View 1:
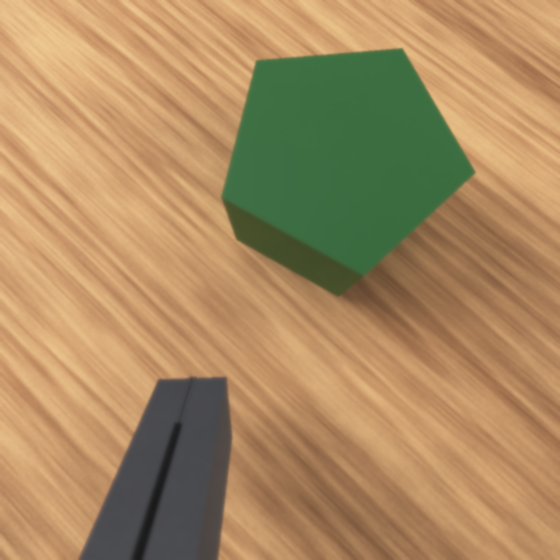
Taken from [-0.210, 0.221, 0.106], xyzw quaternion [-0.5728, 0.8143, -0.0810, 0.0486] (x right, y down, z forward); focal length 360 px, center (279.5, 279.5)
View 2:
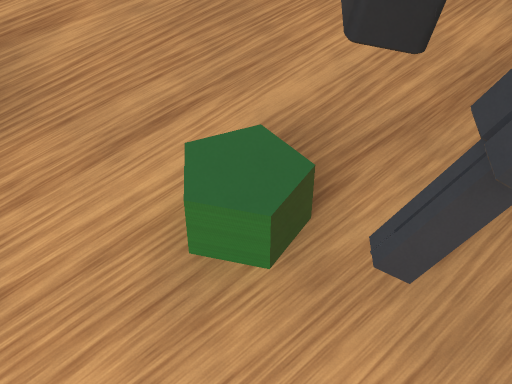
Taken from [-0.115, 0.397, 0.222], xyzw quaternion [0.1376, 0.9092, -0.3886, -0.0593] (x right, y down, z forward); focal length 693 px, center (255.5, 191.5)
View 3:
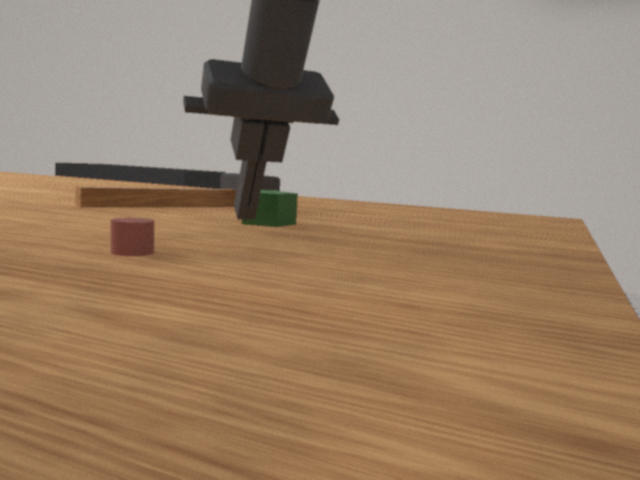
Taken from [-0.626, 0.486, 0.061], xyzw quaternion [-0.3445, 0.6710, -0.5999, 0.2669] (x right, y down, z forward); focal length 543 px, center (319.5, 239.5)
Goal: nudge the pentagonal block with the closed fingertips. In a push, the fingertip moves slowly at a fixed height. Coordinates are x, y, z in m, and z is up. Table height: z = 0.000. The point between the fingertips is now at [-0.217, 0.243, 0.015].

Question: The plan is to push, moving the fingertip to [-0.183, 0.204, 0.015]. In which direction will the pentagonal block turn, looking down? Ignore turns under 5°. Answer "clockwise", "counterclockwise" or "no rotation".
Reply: no rotation

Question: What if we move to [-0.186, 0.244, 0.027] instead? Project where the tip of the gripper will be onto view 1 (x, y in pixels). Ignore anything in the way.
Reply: [141, 278]

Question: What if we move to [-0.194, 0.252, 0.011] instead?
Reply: [140, 329]

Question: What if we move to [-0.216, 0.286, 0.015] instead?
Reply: [15, 469]

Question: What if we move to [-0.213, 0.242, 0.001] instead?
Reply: [209, 385]

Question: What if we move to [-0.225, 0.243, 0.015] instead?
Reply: [207, 440]
